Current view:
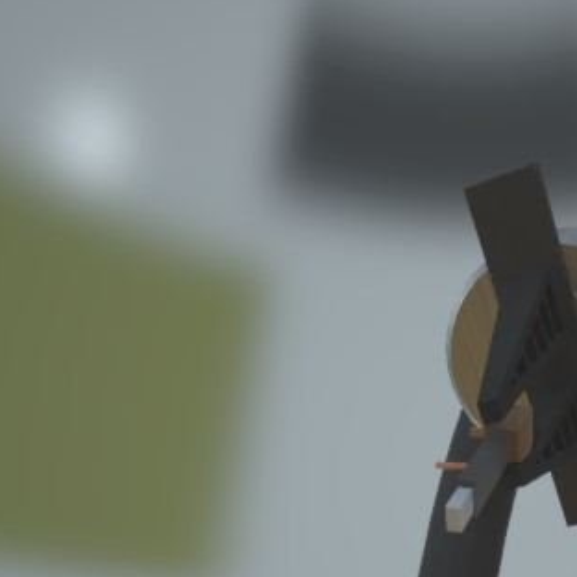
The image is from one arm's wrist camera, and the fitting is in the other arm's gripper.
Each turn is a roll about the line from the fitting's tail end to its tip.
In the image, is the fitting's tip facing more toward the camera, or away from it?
toward
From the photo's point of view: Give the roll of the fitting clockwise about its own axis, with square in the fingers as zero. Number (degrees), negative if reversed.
17.2
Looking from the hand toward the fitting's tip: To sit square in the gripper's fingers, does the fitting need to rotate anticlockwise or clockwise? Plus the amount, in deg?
clockwise, 17.2 degrees
